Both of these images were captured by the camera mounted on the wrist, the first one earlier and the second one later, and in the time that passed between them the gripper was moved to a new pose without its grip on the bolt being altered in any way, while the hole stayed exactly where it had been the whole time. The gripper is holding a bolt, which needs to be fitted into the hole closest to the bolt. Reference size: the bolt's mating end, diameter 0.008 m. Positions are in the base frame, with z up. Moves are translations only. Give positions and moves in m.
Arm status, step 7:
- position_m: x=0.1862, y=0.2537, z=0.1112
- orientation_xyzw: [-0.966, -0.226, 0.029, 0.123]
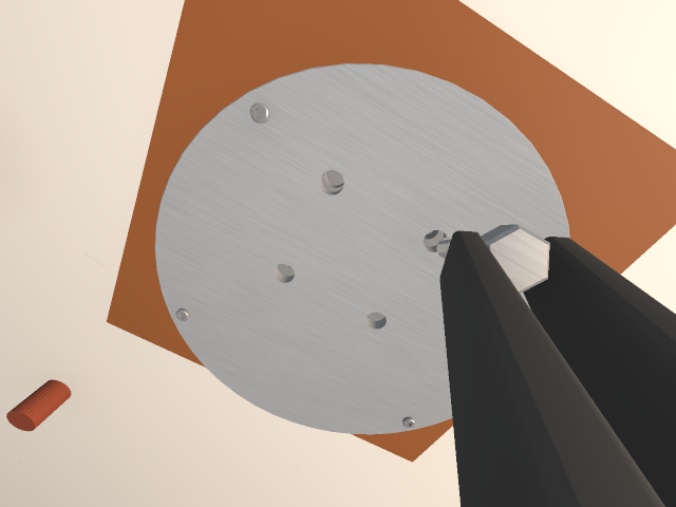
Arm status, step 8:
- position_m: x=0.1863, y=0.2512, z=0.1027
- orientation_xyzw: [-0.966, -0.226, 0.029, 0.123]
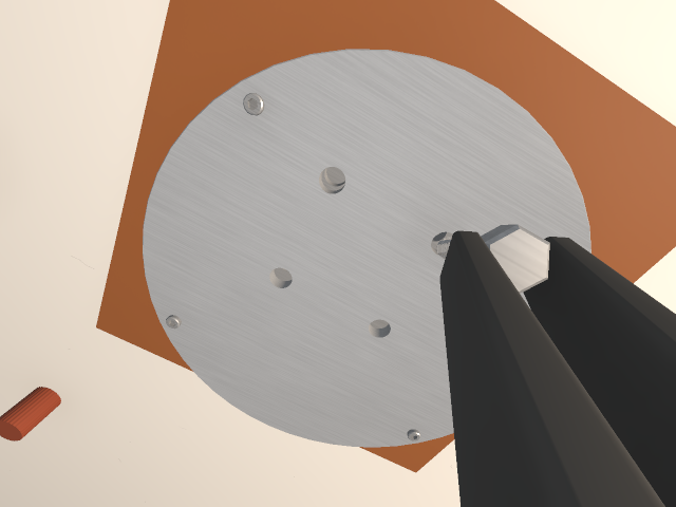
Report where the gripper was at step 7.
x=0.1862, y=0.2537, z=0.1112

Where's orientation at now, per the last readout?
[-0.966, -0.226, 0.029, 0.123]

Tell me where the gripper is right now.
x=0.1863, y=0.2512, z=0.1027

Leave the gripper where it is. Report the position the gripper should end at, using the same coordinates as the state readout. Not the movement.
x=0.1863, y=0.2512, z=0.1027
